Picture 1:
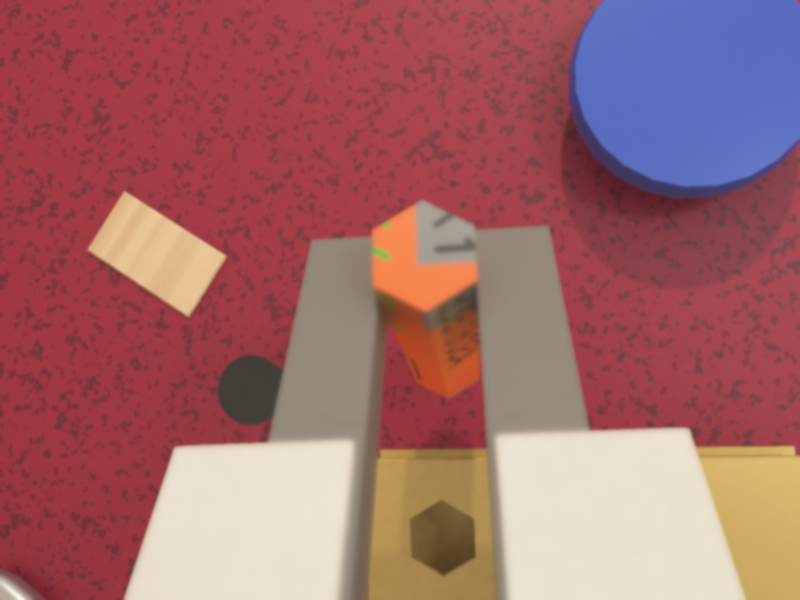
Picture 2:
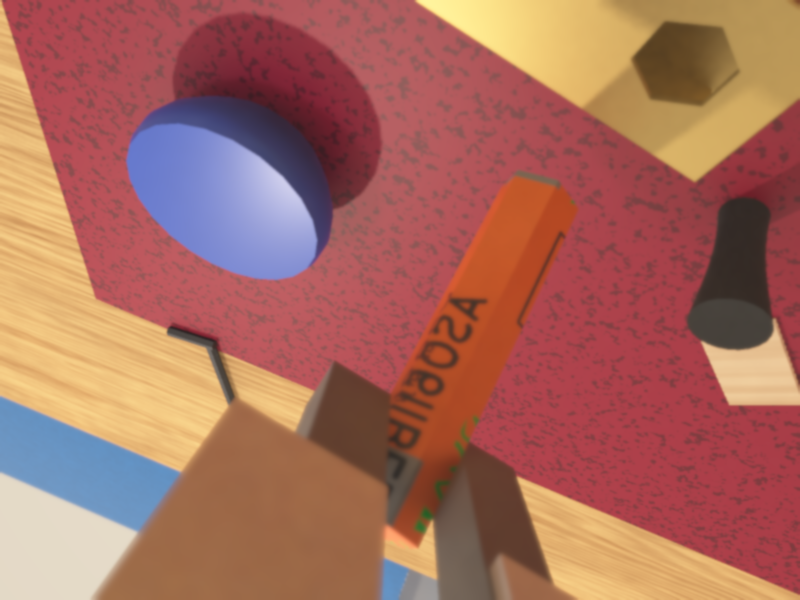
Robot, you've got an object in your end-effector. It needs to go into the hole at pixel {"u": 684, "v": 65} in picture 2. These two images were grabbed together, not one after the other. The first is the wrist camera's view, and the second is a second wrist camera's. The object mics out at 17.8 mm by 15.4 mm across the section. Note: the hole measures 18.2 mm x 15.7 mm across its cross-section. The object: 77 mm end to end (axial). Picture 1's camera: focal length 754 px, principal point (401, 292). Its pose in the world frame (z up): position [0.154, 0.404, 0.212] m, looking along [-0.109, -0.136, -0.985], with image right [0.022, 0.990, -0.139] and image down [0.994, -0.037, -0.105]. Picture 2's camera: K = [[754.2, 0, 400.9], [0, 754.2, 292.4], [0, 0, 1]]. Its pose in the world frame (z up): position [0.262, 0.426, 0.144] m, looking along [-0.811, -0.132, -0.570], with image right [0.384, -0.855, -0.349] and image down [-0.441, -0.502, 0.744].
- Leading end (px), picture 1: (447, 363)
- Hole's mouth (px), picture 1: (442, 538)
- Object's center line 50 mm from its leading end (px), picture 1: (434, 305)
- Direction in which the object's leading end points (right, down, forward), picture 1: [0.10, 0.30, 0.95]
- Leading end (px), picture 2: (539, 198)
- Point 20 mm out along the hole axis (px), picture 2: (666, 138)
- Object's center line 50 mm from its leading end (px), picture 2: (439, 396)
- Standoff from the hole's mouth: 1.9 mm
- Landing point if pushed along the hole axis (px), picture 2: (541, 192)
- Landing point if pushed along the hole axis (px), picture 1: (447, 363)

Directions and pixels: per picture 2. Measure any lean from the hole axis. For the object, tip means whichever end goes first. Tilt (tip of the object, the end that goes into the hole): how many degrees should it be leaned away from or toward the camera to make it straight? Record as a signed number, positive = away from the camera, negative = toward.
10°

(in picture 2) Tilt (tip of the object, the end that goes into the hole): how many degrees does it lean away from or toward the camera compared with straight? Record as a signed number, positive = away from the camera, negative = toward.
-10°

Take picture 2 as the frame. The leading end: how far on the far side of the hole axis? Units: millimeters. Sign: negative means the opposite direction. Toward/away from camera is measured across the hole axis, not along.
37.8

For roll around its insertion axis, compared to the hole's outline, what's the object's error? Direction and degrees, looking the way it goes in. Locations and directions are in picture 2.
Counterclockwise 2°

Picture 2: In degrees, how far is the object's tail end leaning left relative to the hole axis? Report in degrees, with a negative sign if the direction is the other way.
6

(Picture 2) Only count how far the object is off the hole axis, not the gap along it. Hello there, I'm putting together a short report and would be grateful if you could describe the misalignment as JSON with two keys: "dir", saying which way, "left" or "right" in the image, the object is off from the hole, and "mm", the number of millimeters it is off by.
{"dir": "left", "mm": 18.5}
